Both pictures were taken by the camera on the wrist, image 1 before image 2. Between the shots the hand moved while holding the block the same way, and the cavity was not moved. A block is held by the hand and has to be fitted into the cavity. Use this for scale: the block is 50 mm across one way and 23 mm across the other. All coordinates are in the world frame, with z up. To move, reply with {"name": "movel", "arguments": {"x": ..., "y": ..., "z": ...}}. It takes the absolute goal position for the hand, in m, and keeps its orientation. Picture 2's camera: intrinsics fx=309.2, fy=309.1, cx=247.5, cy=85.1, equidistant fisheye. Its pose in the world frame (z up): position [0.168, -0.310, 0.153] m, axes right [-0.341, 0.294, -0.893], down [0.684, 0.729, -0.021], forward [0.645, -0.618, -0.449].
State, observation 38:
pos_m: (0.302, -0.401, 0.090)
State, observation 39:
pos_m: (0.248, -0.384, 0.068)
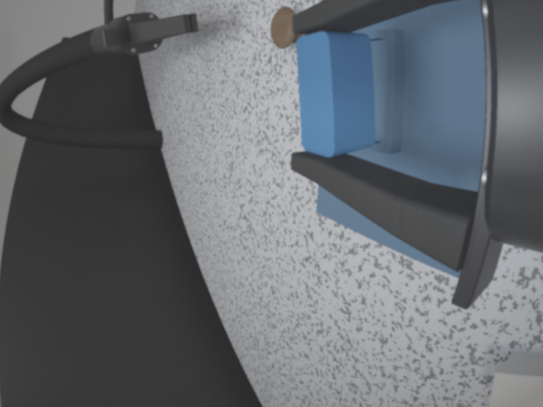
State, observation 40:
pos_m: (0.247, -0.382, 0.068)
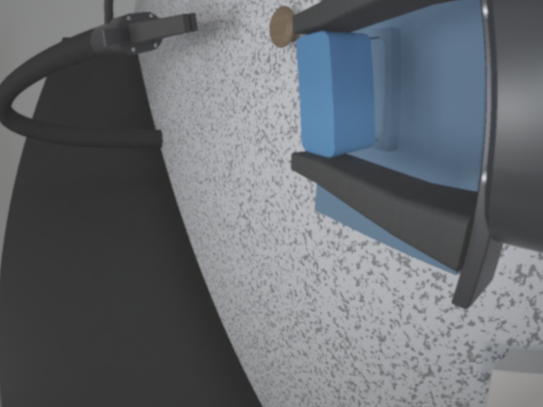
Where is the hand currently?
(0.247, -0.382, 0.068)
